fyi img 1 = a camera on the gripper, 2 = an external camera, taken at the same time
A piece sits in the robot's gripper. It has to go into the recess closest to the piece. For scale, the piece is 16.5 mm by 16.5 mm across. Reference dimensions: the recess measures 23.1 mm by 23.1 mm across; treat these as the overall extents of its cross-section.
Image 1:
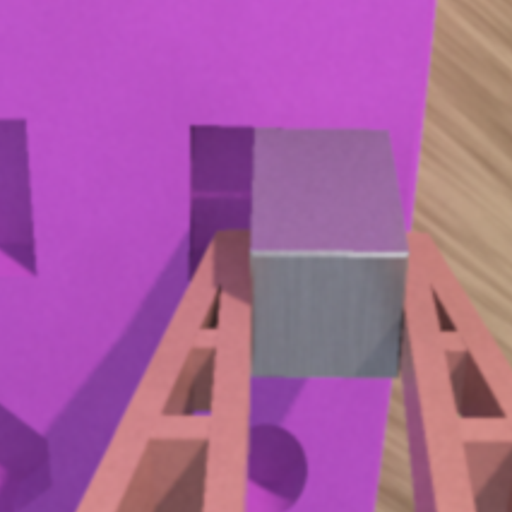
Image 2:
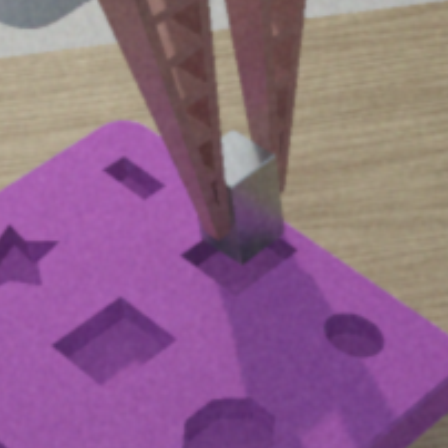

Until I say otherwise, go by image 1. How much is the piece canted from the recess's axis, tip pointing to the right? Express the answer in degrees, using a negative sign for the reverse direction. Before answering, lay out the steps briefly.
Tip at (320, 185)
20 mm back along its center line: (325, 270)
If it were straight, that would be at (325, 270)
The difference has a component of 0.0 px to the left
At about 8.84 px/mm, that's 0.0 / 8.84 = 0.0 mm
Its back end leans asin(0.0 / 20) = 0° that way
Answer: 0
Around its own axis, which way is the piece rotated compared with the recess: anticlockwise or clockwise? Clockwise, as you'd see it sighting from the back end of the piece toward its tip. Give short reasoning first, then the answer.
Across its tip, its midline runs from (255, 184) to (385, 186)
Matched to the recess, that would run from (255, 182) to (384, 188)
So it's rolled about 2° anticlockwise
Answer: Anticlockwise
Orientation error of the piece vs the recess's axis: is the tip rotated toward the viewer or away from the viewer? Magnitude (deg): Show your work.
Tip at (320, 185)
20 mm back along its center line: (325, 270)
If it were straight, that would be at (325, 270)
The difference has a component of 0.0 px away from the viewer
At about 7.43 px/mm, that's 0.0 / 7.43 = 0.0 mm
Its back end leans asin(0.0 / 20) = 0° that way
Answer: 0°
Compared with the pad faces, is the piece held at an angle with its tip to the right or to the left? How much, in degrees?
0°
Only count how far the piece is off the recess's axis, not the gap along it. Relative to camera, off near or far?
Near
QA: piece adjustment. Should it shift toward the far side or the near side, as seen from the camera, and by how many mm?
Far side, 3.4 mm
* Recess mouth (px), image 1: (279, 208)
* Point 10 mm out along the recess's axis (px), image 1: (280, 249)
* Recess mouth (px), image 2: (239, 252)
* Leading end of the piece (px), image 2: (243, 236)
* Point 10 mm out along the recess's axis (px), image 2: (235, 226)
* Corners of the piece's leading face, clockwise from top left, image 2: (201, 239), (244, 207), (285, 233), (242, 266)
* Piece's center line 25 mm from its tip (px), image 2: (233, 170)
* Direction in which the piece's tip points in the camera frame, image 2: [0.02, 0.76, 0.65]
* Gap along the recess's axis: 0.1 mm
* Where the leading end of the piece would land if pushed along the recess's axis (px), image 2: (243, 236)
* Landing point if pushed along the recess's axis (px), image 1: (320, 184)
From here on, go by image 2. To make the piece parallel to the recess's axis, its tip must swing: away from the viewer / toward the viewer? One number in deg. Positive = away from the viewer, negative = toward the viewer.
0
